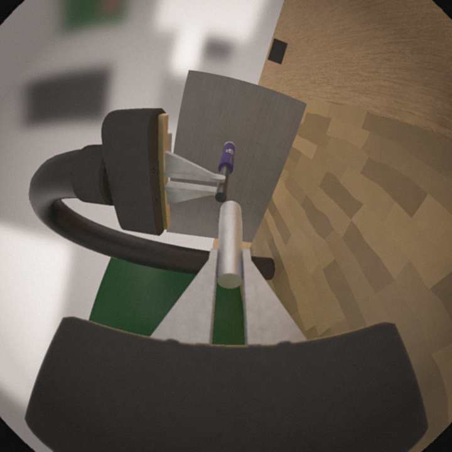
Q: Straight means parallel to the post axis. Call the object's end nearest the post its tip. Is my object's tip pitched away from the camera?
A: Yes.

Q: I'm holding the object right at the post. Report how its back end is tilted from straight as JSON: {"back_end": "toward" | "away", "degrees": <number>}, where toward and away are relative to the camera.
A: {"back_end": "toward", "degrees": 7}

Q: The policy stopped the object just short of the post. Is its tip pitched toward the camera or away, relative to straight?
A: Its tip is pitched away from the camera.

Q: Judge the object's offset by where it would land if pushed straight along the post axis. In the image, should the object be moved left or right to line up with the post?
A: Left

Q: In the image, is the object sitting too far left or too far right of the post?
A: Right

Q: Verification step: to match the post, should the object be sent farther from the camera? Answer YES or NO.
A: NO

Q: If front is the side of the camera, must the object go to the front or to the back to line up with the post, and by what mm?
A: To the front, 3.5 mm.

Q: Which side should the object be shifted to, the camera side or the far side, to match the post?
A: The camera side, 3.5 mm.
